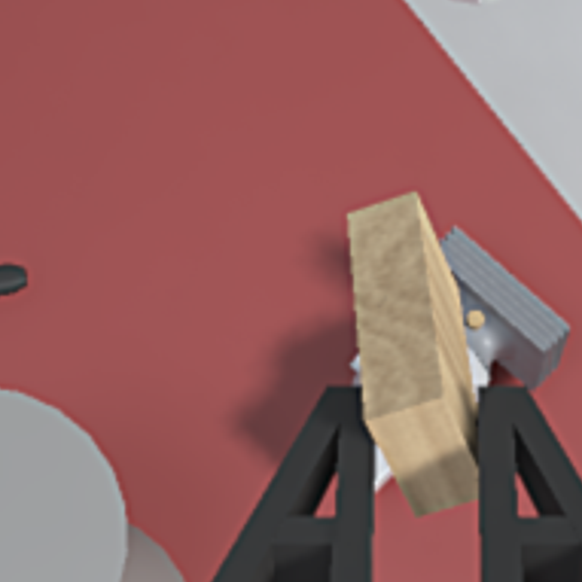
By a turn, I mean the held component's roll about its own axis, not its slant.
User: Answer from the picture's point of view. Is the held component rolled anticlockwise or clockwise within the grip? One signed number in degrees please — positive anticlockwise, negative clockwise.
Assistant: 19
